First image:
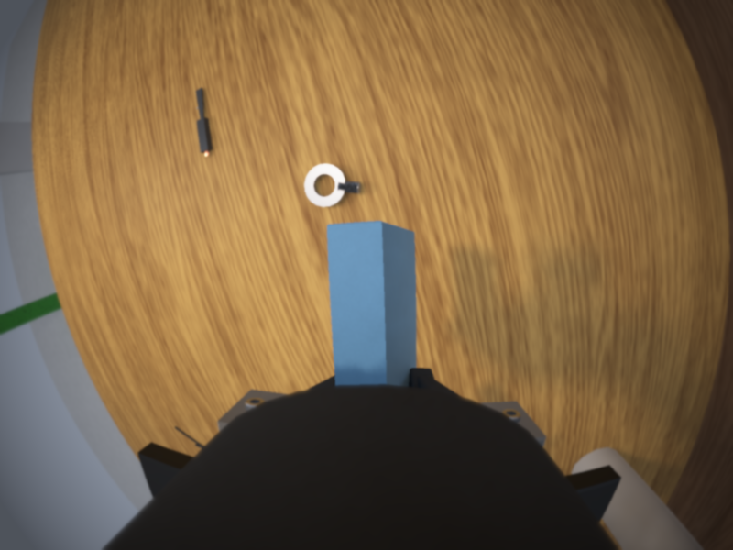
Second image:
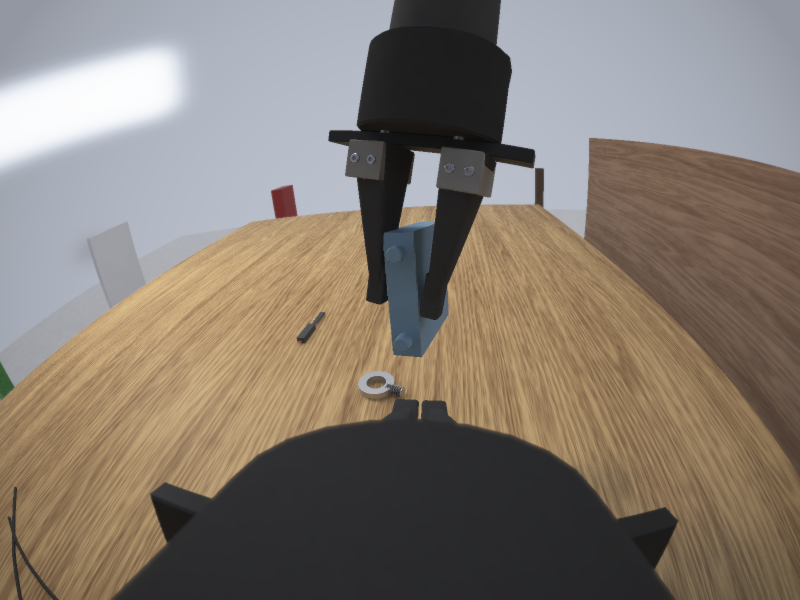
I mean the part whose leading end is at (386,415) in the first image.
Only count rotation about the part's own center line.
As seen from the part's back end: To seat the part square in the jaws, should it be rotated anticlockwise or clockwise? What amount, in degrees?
12.2° anticlockwise
